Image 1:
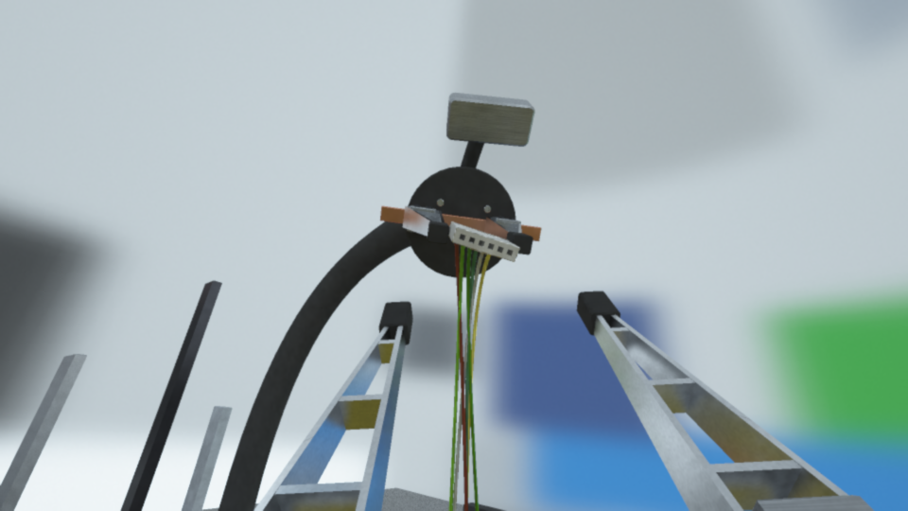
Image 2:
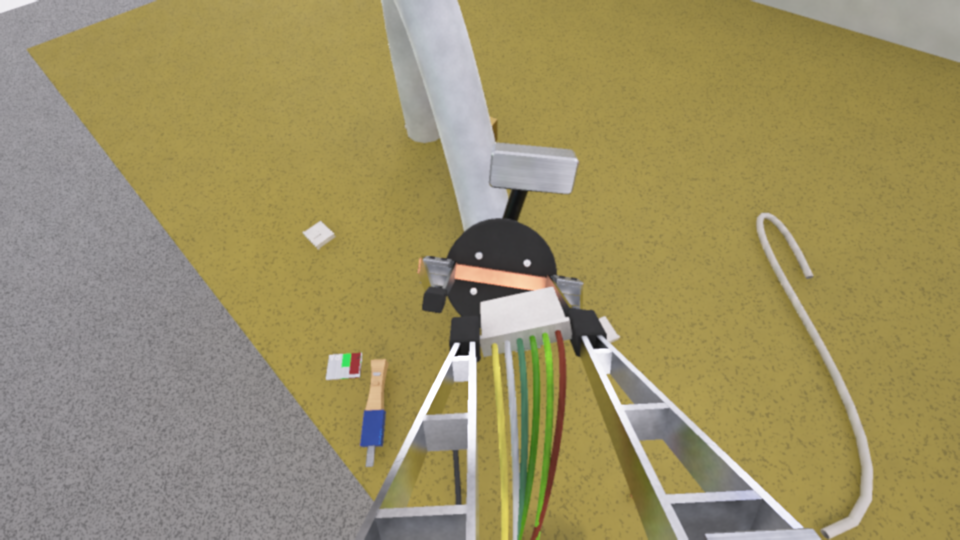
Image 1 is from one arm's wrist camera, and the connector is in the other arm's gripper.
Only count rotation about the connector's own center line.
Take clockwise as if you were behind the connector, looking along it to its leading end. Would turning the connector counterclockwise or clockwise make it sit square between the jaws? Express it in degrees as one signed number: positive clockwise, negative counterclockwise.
+11
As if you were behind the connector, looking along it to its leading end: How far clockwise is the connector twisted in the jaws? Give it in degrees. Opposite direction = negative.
-11
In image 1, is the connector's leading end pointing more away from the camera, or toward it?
toward
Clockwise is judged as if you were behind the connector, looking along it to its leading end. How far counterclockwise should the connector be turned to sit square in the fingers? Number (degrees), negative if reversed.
-11
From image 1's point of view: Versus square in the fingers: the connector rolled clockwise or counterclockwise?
clockwise
